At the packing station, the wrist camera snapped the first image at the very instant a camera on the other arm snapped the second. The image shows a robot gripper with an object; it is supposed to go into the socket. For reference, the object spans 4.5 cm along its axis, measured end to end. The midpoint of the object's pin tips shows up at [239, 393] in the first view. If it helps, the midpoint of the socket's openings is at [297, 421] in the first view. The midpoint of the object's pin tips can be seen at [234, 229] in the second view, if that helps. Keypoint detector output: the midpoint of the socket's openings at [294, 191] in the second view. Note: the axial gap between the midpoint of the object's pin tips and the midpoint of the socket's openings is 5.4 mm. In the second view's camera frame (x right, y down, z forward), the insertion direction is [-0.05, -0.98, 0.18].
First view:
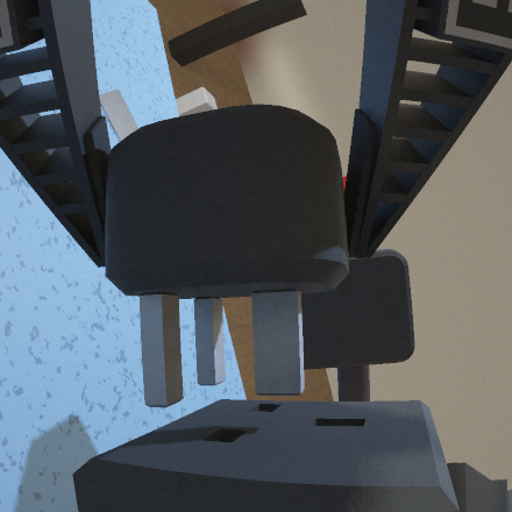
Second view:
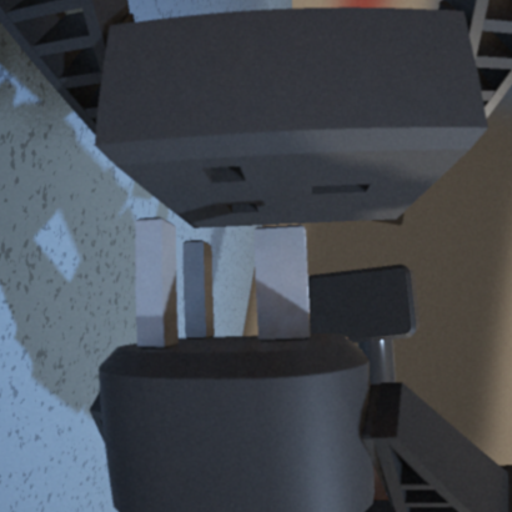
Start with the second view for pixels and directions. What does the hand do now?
Roll the object 4° clockwise, as seen from its tail end. Move the object 9.9 mm right and 3.0 mm closer to the camera. Then guide it straight in.
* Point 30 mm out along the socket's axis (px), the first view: [291, 254]
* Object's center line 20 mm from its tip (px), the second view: [239, 352]
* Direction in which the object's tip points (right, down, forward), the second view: [-0.05, -0.98, 0.18]
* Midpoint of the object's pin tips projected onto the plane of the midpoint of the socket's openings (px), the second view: [234, 197]
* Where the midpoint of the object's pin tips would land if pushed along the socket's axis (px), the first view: [241, 422]
